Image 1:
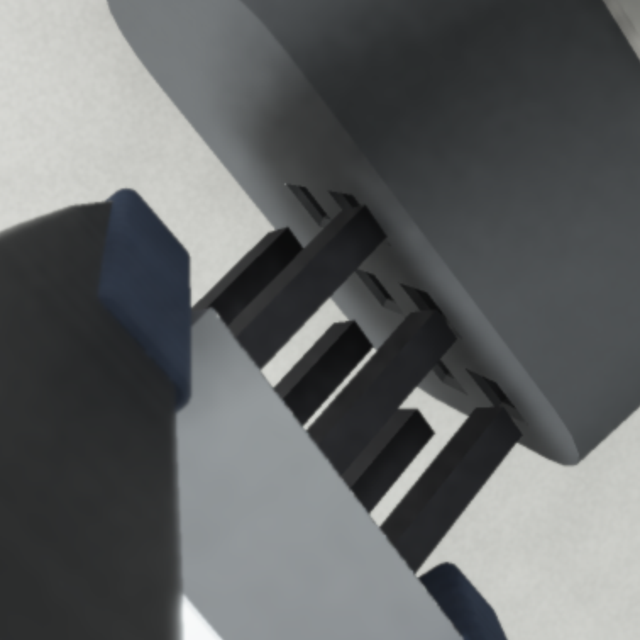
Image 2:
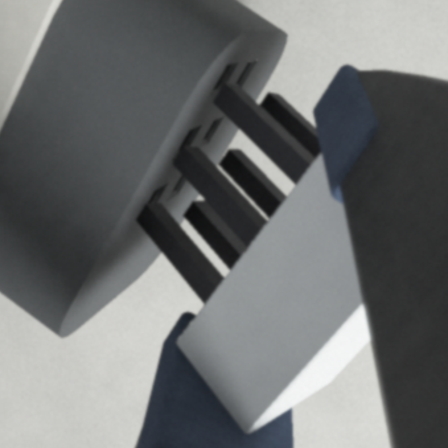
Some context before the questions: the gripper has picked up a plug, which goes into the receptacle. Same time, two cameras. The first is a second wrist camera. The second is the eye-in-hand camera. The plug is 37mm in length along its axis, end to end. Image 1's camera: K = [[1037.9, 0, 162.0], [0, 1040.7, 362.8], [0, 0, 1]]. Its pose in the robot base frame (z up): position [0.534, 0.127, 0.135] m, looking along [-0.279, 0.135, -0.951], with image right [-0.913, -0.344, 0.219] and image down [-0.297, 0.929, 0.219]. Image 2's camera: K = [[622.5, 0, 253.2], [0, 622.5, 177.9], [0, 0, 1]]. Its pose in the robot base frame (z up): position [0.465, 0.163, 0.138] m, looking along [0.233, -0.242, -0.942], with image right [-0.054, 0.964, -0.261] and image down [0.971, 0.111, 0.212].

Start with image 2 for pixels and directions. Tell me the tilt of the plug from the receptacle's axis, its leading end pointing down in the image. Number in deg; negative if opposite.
-11
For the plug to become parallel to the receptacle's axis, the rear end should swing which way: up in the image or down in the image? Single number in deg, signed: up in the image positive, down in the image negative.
+11
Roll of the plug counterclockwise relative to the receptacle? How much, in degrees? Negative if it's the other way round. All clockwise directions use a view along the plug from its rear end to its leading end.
+2
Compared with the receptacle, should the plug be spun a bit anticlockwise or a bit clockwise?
clockwise
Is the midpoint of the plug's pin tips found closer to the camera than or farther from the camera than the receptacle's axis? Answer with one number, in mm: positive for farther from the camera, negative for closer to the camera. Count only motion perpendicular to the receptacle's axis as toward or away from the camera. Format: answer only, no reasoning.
-4
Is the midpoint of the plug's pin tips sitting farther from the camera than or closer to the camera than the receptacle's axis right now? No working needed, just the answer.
Closer
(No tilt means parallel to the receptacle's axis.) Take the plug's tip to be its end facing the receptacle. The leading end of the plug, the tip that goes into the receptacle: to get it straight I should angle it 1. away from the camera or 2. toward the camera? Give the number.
2
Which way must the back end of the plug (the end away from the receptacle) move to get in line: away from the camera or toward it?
Away from the camera
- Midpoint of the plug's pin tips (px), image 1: (391, 330)
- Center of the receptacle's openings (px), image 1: (403, 300)
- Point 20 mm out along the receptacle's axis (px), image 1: (259, 432)
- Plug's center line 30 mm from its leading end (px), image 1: (195, 550)
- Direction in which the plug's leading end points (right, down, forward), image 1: [0.66, -0.65, 0.38]
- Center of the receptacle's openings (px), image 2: (199, 137)
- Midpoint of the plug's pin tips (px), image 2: (208, 155)
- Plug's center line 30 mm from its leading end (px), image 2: (333, 288)
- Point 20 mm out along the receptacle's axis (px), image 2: (295, 203)
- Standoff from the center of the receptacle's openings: 4 mm
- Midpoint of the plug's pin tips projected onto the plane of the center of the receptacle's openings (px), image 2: (189, 143)
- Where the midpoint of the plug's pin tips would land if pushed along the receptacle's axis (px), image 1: (419, 304)
